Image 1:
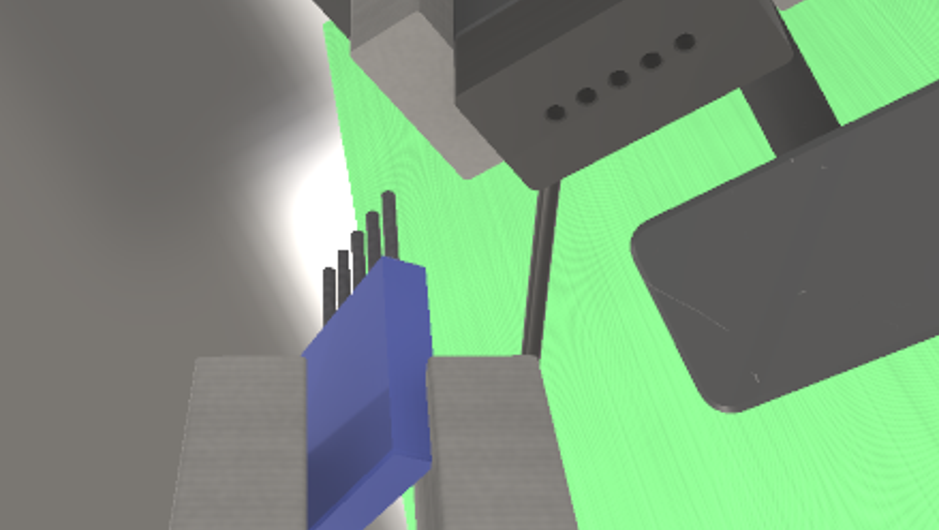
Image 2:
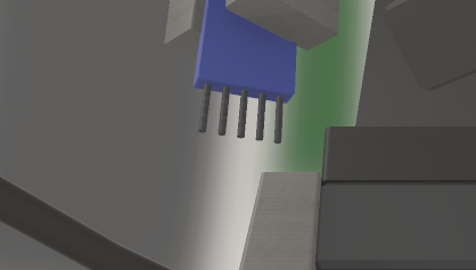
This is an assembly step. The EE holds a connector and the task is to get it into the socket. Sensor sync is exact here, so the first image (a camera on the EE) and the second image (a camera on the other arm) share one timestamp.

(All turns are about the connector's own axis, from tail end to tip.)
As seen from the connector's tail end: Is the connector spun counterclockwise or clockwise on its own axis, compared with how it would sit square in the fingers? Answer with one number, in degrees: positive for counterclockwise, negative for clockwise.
-24
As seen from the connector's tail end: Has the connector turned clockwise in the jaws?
yes
